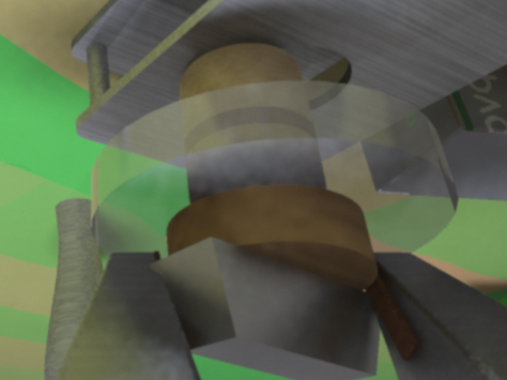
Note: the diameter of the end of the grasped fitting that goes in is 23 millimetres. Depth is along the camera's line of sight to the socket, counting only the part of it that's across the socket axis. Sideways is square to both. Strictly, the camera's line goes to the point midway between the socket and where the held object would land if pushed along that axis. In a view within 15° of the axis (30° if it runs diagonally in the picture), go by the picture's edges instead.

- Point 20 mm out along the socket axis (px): [306, 172]
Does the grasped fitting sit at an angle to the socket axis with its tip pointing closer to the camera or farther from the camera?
Farther
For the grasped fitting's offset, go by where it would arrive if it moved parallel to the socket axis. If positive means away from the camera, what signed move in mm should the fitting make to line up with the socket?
+7 mm
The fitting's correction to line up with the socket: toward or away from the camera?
Away
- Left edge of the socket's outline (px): [220, 100]
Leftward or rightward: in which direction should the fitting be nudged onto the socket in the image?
Rightward
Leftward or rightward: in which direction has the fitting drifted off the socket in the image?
Leftward
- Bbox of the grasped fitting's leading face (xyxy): [181, 43, 297, 111]
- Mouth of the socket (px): [284, 85]
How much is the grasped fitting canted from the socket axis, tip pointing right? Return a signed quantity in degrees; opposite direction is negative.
3
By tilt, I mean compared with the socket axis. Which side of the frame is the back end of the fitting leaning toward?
Left
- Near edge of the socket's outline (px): [277, 50]
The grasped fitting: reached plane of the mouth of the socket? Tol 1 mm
Yes
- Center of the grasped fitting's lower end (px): [238, 79]
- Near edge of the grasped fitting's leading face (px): [228, 45]
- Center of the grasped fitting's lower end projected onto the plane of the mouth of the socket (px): [237, 76]
